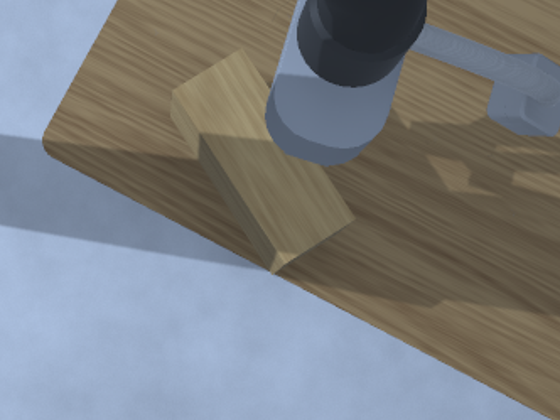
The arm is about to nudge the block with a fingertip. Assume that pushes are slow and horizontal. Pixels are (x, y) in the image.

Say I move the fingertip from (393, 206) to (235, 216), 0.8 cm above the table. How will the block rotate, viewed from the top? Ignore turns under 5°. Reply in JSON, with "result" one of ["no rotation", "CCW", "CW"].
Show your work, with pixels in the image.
In the image, it goes mostly left.
The center of mass is at (257, 164). Projected to the push's height, it's at (253, 172).
The push's line passes below the center of mass.
Pushing left, below the center of mass, turns it clockwise.
Answer: {"result": "CW"}
